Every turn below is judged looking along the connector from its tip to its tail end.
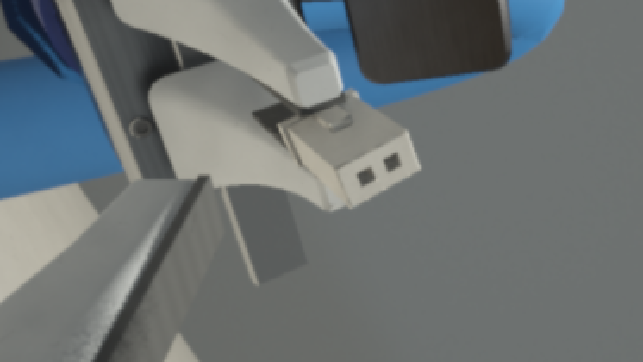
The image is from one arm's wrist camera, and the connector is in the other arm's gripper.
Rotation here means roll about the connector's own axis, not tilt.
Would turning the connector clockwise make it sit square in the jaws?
Yes
